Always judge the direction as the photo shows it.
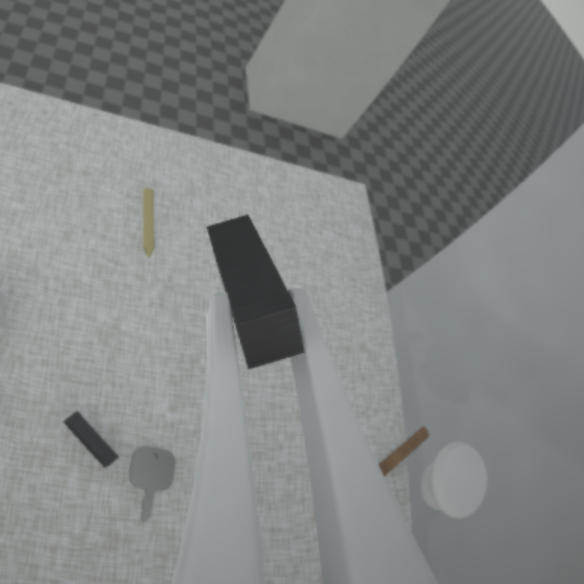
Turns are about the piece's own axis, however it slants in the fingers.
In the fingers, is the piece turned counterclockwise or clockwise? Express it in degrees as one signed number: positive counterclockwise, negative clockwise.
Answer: 17.1
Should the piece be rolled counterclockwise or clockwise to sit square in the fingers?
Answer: clockwise
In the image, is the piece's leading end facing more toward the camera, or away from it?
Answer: away
